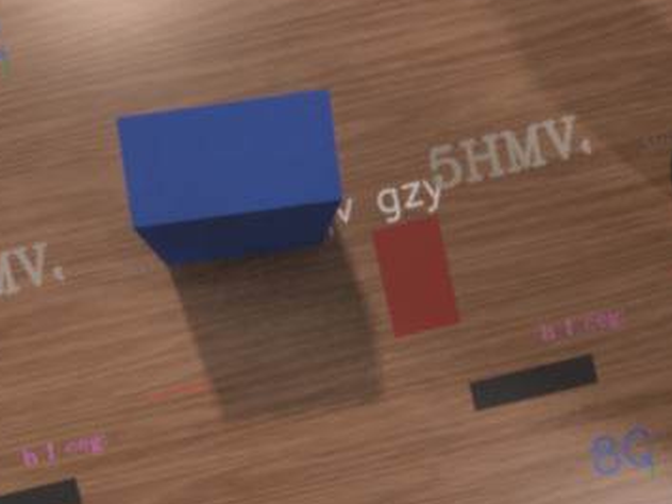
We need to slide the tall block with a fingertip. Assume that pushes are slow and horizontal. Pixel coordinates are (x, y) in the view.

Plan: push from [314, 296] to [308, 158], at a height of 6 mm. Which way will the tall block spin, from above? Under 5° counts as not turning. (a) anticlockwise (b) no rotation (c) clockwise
a
